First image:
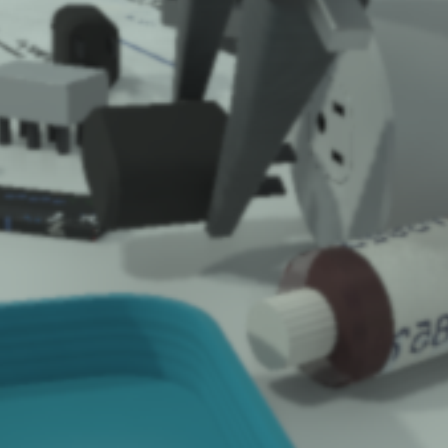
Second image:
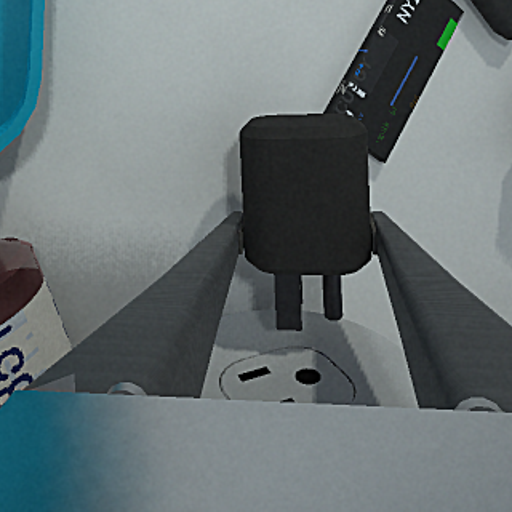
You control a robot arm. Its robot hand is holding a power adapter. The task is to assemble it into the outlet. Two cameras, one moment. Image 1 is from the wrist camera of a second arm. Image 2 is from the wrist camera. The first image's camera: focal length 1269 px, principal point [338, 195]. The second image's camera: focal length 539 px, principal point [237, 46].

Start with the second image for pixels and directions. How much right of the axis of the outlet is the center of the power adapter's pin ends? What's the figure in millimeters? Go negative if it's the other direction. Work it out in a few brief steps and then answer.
Tip at [310, 316], outlet at [285, 383]
Gap along the axis ≈ 8.0 mm
Pushed straight in, it lands at [311, 347]
Its miss has a component of 26.3 px right
Scale that way ≈ 4.11 px/mm
Offset = 26.3 / 4.11 = 6.4 mm
=> 6.4
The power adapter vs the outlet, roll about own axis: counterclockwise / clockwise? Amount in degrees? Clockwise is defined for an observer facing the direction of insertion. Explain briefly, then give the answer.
Across its tip, its midline runs from [278, 315] to [342, 317]
Matched to the outlet, that would run from [282, 324] to [337, 308]
So it's rolled about 31° clockwise
=> Clockwise, 31°
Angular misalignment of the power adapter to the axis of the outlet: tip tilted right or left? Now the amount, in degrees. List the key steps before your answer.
Tip at [310, 316]
50 mm back along its center line: [301, 123]
If it were straight, that would be at [304, 122]
The difference has a component of 2.7 px left
At about 3.94 px/mm, that's 2.7 / 3.94 = 0.7 mm
Its back end leans asin(0.7 / 50) = 1° that way, so its tip points right
=> Right, 1°
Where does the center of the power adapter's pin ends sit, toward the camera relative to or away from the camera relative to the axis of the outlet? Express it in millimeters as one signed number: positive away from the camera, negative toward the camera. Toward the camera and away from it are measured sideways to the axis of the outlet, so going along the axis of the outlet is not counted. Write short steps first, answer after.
The second image: tip at [310, 316], outlet at [285, 383]
The first image: tip at [282, 155], outlet at [330, 128]
Let g be the gap along the axis, d the offset away from the second image's camera, and s the offset to the right in the second image
s ≈ 6.4 mm
In the second image it looks 14.7 mm out along the axis: 0.84 g + 0.54 d - 0.01 s = 14.7
In the first image it looks 6.2 mm across the axis (down is positive): 0.71 d - 0.7 s = 6.2
Solving: g = 7.9 mm, d = 15.0 mm
=> 15.0
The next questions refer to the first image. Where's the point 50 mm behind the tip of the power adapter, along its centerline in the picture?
[97, 169]
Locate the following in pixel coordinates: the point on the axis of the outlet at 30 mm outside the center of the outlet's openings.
[218, 136]
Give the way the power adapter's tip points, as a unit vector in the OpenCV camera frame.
[0.91, -0.08, 0.40]
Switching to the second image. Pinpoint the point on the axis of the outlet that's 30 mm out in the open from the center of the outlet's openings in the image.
[282, 254]
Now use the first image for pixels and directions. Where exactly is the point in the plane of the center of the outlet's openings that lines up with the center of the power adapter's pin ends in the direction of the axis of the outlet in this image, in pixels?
[310, 152]
